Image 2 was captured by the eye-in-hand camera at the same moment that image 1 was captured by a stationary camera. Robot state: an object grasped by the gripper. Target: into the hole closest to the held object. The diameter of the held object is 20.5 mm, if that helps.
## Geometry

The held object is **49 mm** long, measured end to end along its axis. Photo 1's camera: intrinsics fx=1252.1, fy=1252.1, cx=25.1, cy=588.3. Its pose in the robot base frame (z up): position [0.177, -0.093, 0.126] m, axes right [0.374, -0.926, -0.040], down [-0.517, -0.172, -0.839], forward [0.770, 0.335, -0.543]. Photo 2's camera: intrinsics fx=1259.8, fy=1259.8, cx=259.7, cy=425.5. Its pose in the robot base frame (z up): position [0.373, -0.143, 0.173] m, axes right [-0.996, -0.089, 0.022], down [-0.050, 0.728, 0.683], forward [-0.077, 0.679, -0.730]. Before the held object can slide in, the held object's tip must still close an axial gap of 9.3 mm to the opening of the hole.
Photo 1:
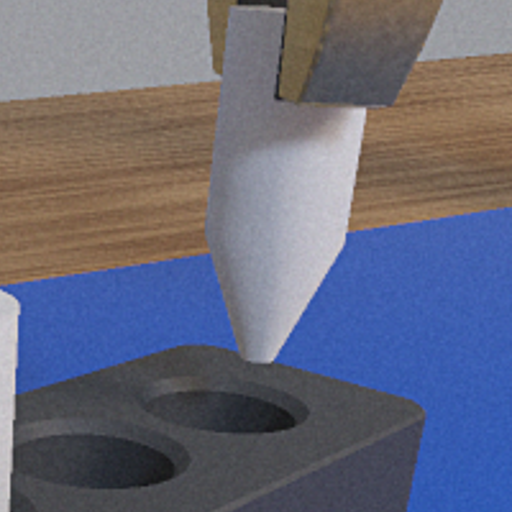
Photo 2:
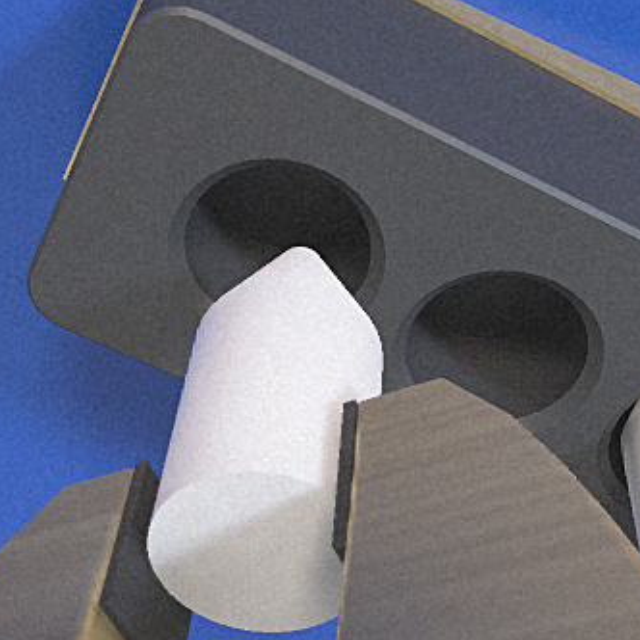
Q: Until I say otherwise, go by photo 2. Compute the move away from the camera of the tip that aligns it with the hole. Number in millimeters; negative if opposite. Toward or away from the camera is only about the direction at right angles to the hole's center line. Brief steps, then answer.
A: Photo 2: tip at [300, 265], hole at [275, 257]
Photo 1: tip at [256, 357], hole at [221, 403]
Let g be the gap along the axis, d the offset away from photo 2's camera, and s the offset to the right in photo 2
s ≈ 3.2 mm
In photo 2 it looks 0.4 mm out along the axis: 0.54 g + 0.84 d - 0.02 s = 0.4
In photo 1 it looks 7.5 mm out along the axis: 0.95 g + 0.07 d - 0.3 s = 7.5
Solving: g = 9.3 mm, d = -5.4 mm
=> 5.4
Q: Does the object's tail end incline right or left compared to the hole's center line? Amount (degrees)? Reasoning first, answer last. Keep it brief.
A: Tip at [300, 265]
30 mm back along its center line: [278, 424]
If it were straight, that would be at [278, 424]
The difference has a component of 0.0 px right
At about 9.85 px/mm, that's 0.0 / 9.85 = 0.0 mm
Its tail end leans asin(0.0 / 30) = 0° that way
=> 0°
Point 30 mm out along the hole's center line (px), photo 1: [245, 212]
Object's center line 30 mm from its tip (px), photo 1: [285, 154]
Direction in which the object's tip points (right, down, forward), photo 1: [-0.05, 0.89, 0.46]
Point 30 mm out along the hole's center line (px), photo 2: [250, 403]
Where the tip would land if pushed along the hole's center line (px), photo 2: [306, 225]
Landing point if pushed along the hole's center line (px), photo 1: [248, 415]
